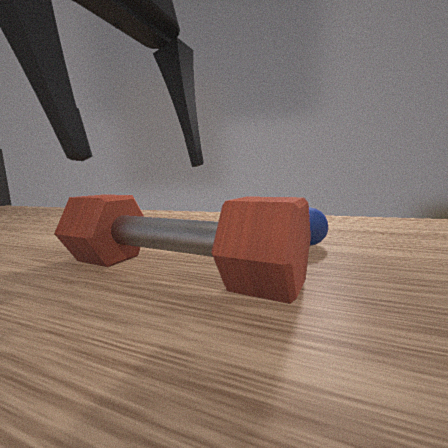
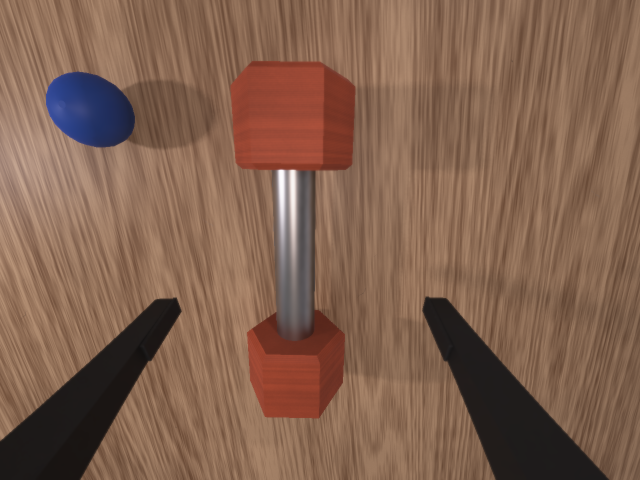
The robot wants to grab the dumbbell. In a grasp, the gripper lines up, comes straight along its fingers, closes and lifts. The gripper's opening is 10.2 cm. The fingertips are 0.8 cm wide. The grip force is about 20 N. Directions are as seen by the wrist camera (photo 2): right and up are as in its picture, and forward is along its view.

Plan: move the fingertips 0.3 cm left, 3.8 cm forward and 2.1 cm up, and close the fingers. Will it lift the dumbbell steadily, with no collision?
No.

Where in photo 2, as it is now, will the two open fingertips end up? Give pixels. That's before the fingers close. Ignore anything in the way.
(209, 250) and (391, 249)

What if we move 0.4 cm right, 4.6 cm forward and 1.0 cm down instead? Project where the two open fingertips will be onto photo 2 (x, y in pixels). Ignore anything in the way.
(226, 302) and (399, 302)

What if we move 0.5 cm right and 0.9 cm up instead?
(191, 283) and (436, 282)

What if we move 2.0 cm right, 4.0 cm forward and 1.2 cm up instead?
(251, 265) and (431, 264)
